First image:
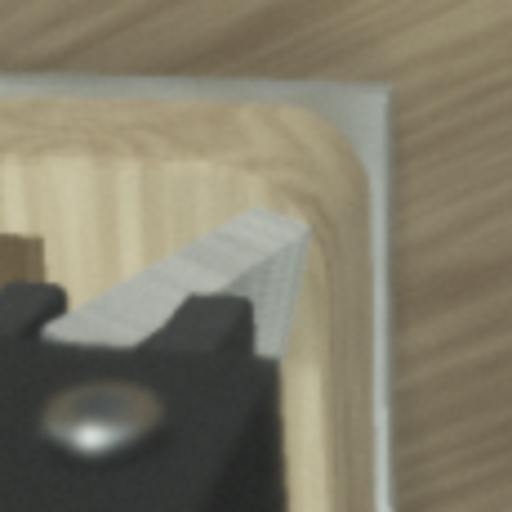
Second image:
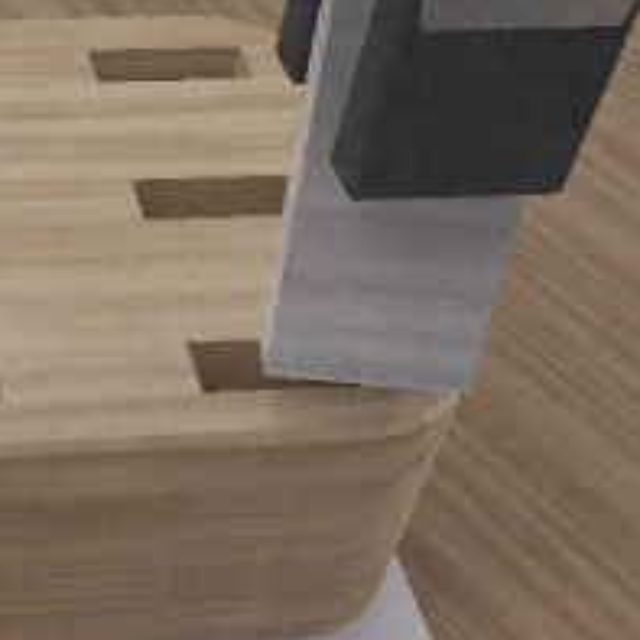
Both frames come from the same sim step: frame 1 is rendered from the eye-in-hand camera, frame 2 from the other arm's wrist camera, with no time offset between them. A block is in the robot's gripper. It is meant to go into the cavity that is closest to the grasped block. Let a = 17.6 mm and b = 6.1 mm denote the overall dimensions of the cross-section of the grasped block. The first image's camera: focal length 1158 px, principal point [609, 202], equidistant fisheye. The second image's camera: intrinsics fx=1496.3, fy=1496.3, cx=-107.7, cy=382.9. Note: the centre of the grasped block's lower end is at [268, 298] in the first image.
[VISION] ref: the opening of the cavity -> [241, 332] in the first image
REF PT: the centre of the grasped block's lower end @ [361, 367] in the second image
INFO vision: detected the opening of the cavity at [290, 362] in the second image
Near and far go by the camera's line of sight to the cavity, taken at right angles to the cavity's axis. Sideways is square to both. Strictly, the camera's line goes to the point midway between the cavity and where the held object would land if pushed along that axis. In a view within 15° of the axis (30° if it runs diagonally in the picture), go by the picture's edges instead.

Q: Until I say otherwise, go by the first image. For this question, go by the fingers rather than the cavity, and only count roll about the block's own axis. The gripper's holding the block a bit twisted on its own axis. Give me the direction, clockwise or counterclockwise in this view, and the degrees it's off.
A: Clockwise, 13.9°

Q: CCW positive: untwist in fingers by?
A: +13.9°

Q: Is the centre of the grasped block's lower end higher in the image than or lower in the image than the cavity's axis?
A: Higher

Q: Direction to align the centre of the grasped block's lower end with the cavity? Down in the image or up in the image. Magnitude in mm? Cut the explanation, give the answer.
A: 5 mm down

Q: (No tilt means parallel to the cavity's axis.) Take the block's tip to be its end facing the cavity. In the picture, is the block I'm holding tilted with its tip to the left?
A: No

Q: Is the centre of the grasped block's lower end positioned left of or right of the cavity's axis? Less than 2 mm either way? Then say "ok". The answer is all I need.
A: Right

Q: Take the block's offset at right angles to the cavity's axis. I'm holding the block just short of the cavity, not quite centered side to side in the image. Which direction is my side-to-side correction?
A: Leftward.

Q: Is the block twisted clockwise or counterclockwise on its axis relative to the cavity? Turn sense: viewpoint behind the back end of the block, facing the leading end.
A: Clockwise

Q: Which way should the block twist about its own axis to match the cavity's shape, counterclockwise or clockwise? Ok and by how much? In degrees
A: 13.8° counterclockwise
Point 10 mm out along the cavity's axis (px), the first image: [215, 372]
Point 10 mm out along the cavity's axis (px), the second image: [315, 280]
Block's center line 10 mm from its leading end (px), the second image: [384, 267]
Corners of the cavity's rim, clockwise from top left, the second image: [185, 341], [374, 334], [398, 384], [202, 392]
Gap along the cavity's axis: 3 mm
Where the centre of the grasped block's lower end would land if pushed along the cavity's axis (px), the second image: [354, 388]
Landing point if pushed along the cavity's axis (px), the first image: [274, 289]

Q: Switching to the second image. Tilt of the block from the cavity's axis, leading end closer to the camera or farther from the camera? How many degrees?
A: 11.7° closer

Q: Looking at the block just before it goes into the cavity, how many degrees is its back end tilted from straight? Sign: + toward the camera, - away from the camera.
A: -11.7°
